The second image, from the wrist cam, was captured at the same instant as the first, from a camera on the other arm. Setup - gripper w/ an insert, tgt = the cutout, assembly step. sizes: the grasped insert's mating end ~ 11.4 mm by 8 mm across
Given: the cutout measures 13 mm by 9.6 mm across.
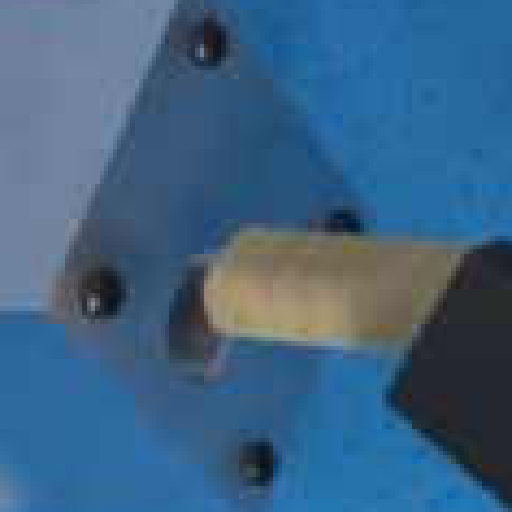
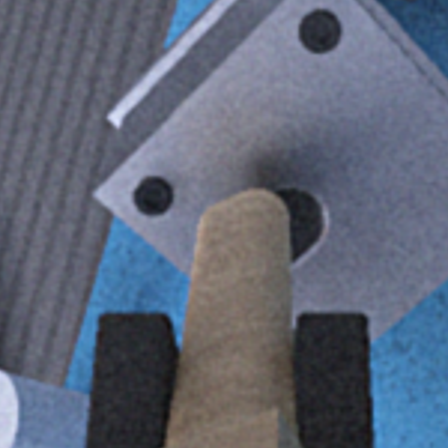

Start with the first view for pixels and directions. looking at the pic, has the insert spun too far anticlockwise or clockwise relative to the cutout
clockwise

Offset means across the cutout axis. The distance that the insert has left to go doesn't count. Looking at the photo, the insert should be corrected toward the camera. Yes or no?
No

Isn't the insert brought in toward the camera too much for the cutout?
Yes

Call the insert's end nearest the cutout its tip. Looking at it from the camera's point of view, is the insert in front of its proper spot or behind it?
front

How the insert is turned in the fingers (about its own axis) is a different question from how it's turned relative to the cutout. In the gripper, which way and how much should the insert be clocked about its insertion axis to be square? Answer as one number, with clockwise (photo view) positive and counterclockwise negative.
25°

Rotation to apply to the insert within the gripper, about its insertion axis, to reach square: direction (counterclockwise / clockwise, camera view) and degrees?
clockwise, 25°

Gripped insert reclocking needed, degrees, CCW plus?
-25°

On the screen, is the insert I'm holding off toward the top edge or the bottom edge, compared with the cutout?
top

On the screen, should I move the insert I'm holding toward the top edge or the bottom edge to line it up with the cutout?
bottom

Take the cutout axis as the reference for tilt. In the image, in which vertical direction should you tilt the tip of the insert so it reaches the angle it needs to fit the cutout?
Down
